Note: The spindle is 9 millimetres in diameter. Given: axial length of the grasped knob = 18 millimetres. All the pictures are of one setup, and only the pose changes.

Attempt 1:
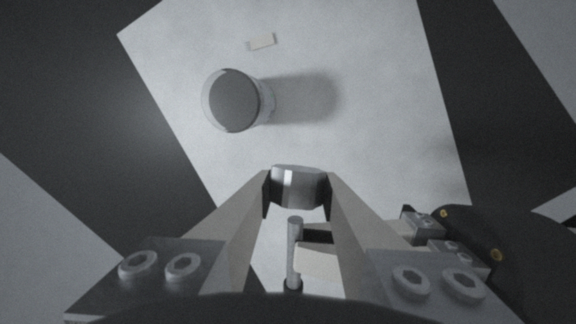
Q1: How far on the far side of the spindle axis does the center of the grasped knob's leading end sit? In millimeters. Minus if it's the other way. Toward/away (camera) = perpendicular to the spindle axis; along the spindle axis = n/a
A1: -1.5
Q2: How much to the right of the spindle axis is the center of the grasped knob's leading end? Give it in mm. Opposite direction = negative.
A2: -0.6
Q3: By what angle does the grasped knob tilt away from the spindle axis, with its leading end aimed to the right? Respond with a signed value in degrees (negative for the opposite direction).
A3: -5
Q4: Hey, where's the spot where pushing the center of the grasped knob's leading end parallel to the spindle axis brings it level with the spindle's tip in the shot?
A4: [294, 221]
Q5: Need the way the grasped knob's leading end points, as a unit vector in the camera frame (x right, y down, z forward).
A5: [-0.11, 0.99, 0.10]
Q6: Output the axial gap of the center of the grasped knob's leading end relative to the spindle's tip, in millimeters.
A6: 12.2 mm

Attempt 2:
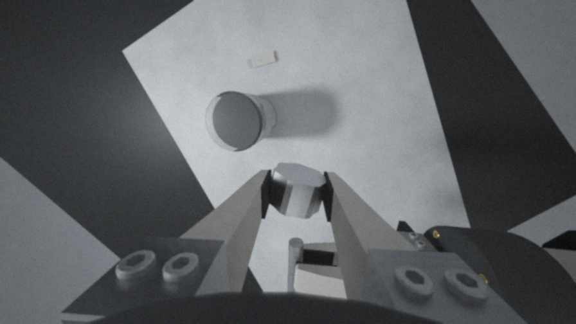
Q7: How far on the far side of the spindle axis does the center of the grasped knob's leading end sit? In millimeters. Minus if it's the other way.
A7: -2.0
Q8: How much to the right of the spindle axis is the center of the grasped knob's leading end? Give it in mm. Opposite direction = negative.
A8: -2.6
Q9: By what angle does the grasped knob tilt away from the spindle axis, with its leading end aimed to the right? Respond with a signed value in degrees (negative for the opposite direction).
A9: -13
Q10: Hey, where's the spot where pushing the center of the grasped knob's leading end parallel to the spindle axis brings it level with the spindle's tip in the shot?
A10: [291, 244]
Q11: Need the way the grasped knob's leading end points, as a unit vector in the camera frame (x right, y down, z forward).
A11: [-0.23, 0.92, 0.31]
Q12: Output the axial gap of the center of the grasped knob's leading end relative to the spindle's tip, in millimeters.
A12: 27.2 mm

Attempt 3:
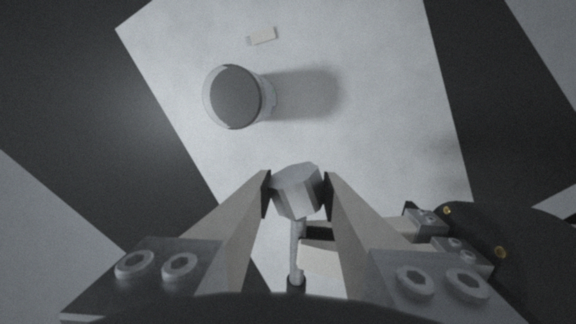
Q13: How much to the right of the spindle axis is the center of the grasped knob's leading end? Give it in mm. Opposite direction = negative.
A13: 1.7
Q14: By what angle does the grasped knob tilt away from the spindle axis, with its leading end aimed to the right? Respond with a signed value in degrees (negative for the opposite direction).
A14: 21
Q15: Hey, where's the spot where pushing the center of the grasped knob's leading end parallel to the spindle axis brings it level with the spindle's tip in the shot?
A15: [301, 217]
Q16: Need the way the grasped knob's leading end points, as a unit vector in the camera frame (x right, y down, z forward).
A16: [0.35, 0.89, 0.30]
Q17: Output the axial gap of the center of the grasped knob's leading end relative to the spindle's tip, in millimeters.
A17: 9.1 mm

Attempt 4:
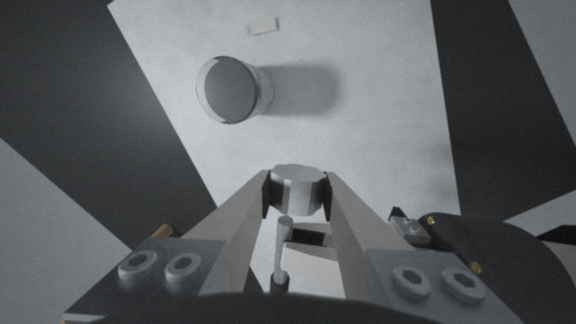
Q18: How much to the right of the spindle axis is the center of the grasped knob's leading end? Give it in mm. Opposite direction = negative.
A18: 4.0
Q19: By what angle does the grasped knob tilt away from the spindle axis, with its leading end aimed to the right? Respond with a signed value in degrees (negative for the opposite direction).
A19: 0
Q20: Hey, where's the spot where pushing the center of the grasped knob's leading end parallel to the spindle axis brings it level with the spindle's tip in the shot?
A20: [292, 221]
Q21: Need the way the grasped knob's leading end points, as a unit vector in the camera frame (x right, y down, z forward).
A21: [-0.10, 0.96, 0.27]
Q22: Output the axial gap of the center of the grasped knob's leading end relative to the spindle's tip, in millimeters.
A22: 12.0 mm

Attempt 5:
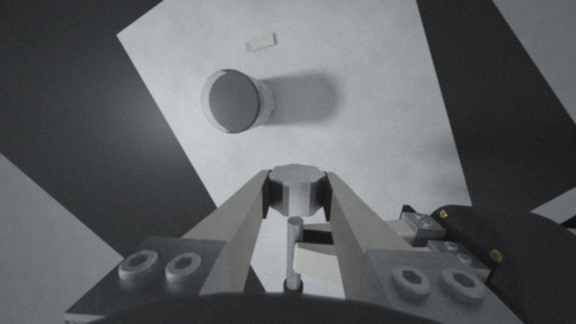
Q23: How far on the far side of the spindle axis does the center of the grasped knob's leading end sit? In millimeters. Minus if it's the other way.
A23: 0.0
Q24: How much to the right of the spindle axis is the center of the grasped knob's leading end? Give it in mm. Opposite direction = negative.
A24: 0.0
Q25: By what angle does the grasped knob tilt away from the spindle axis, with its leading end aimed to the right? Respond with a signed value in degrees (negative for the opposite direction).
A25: 0
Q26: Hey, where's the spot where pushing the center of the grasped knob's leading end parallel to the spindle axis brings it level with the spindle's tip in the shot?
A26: [295, 220]
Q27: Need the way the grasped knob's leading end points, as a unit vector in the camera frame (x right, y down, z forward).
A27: [-0.02, 0.95, 0.30]
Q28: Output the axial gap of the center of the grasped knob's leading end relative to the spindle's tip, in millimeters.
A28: 10.8 mm

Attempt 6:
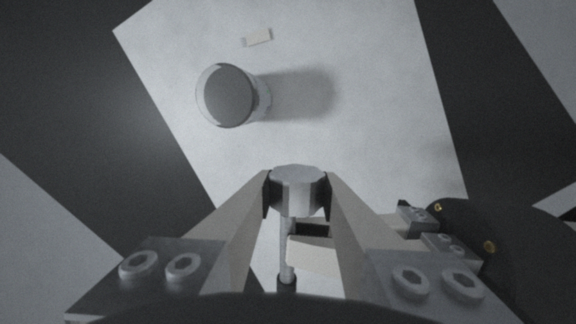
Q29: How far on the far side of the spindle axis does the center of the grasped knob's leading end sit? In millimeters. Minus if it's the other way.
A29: -0.2
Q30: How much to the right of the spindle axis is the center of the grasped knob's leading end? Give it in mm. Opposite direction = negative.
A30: 4.2
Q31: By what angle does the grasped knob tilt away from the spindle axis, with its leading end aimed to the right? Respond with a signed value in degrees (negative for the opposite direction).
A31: 0
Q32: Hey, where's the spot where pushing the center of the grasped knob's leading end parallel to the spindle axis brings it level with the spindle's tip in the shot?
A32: [295, 213]
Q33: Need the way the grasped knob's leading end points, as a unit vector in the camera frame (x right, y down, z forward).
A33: [-0.02, 0.95, 0.30]
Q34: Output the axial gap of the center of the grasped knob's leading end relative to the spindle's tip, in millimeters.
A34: 6.4 mm

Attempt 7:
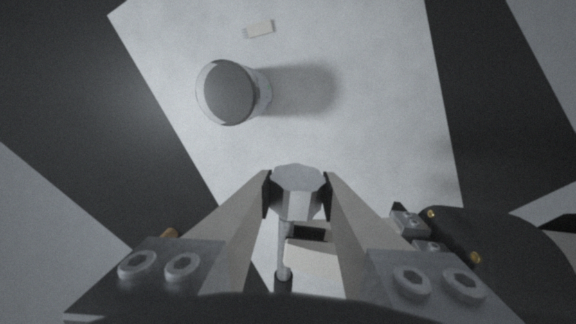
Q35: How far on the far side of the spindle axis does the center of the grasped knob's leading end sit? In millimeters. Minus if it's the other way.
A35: -1.0
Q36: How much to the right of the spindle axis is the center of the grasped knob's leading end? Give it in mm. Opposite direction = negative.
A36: 4.1
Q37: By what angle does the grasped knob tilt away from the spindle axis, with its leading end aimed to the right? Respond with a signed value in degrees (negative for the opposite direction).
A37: -2
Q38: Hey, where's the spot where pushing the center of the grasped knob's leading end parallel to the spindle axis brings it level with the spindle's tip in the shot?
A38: [293, 219]
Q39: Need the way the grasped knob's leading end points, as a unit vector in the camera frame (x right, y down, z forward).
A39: [-0.08, 0.89, 0.45]
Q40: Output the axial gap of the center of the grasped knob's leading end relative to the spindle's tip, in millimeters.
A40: 10.0 mm

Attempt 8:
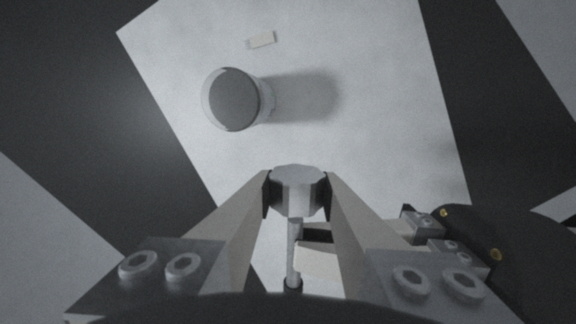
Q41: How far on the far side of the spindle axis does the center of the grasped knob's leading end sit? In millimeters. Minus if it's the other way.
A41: 0.0
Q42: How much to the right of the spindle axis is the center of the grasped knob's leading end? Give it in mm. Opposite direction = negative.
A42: 0.0
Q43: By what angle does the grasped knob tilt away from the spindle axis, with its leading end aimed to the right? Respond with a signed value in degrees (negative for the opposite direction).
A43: 0
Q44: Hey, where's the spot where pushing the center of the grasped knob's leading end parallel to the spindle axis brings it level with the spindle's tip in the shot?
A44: [295, 219]
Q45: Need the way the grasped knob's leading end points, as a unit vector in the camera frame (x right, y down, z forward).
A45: [-0.02, 0.95, 0.32]
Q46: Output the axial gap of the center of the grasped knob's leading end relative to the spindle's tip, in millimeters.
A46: 9.8 mm
